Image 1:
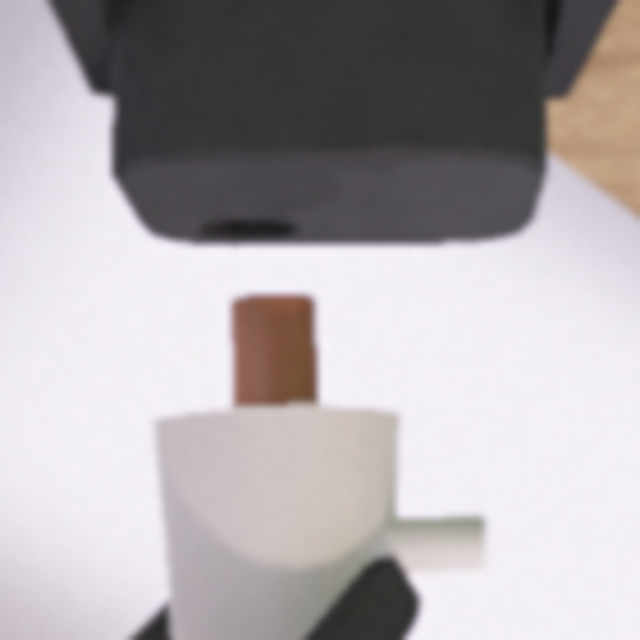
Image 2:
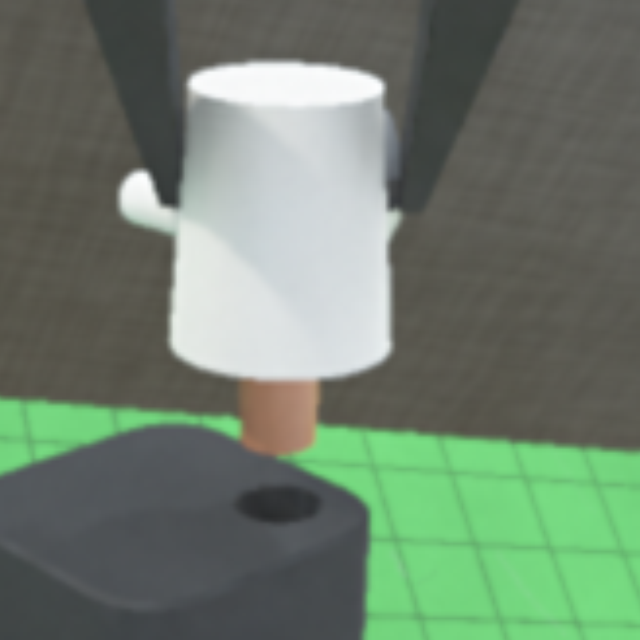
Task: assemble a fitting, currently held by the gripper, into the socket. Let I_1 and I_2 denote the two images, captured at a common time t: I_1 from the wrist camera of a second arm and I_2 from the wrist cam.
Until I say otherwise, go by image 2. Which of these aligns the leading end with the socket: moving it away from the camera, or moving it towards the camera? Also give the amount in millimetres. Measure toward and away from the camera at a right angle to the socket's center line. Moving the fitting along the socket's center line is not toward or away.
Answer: Towards, 2 mm
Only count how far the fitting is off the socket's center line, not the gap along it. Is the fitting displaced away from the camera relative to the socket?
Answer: Yes
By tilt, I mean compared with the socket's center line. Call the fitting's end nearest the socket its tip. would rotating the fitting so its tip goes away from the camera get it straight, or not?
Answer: yes
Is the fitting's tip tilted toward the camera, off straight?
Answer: Yes.
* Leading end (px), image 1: [272, 298]
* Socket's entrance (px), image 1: [248, 229]
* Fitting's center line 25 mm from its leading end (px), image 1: [282, 610]
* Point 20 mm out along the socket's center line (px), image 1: [248, 479]
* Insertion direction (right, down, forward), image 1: [0.00, -1.00, 0.10]
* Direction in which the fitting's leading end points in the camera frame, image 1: [-0.03, -1.00, 0.08]
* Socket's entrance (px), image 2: [277, 503]
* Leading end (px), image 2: [277, 440]
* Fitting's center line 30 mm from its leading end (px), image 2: [285, 118]
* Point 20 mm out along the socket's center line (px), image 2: [283, 299]
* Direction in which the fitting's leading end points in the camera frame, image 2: [-0.02, 0.91, 0.42]
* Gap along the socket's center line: 5 mm
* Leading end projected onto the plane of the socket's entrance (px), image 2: [276, 491]
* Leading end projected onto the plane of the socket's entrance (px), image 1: [272, 233]
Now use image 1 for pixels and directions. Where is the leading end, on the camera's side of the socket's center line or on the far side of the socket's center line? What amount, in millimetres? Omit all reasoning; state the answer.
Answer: Far side, 1 mm
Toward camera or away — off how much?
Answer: 1 mm away from the camera.
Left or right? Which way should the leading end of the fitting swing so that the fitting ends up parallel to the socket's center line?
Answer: Right
